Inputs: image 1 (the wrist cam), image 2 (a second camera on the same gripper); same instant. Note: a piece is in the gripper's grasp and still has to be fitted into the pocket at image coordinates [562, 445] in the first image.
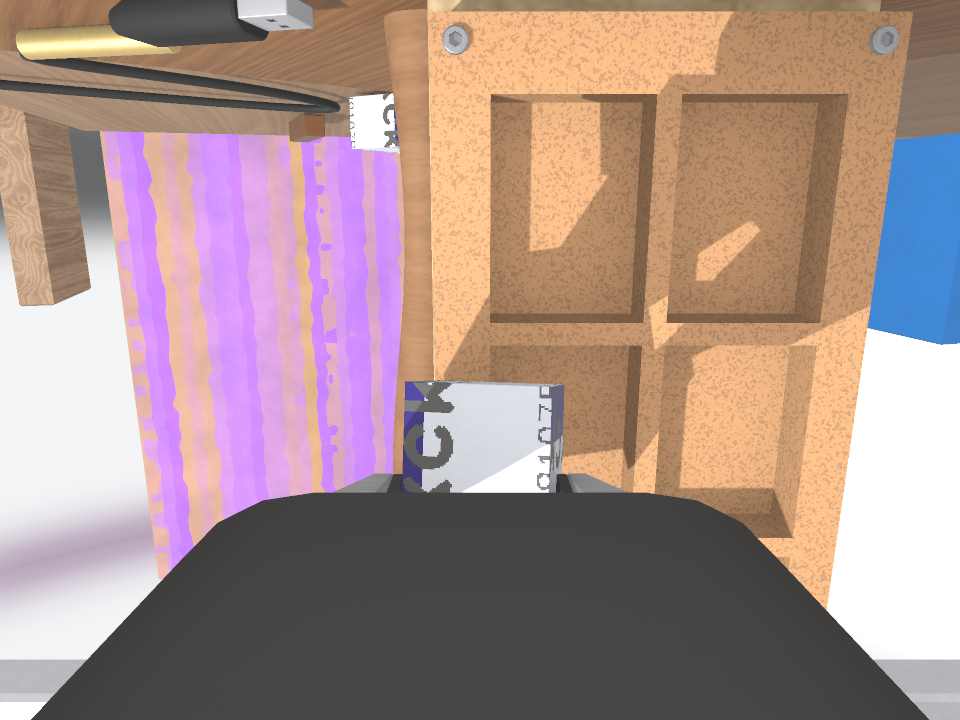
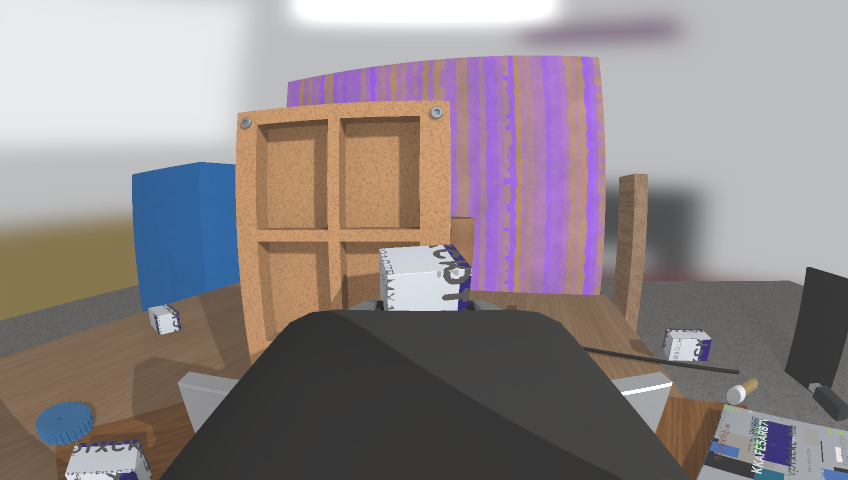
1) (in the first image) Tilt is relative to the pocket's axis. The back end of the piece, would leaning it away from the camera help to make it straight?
Yes

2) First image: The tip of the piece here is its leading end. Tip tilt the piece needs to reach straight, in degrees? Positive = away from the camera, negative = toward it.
-17°

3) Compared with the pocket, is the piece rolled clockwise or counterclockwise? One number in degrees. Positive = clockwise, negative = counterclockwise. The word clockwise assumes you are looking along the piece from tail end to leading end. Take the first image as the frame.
0

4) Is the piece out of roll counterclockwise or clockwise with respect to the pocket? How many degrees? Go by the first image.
0°

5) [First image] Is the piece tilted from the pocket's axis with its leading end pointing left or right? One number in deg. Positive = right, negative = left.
10

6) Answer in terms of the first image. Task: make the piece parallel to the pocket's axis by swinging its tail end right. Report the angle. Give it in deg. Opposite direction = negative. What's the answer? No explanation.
10

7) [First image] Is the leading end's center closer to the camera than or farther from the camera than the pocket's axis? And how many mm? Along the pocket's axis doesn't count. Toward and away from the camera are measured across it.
farther, 1 mm

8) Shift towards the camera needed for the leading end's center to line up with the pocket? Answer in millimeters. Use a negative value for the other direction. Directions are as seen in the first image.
1
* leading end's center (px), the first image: (497, 477)
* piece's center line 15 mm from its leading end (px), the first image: (482, 489)
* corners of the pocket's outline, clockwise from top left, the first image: (489, 345), (642, 345), (630, 537), (489, 537)
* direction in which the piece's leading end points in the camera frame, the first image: [0.23, 0.02, 0.97]
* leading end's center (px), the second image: (415, 294)
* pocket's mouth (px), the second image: (380, 296)
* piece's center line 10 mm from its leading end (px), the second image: (420, 307)
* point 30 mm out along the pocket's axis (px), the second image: (370, 318)
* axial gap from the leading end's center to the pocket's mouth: 10 mm
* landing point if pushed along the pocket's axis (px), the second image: (416, 288)
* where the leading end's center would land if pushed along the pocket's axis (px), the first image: (496, 460)

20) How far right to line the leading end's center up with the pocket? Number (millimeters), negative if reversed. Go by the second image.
-14

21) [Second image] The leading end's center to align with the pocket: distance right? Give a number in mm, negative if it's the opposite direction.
-14
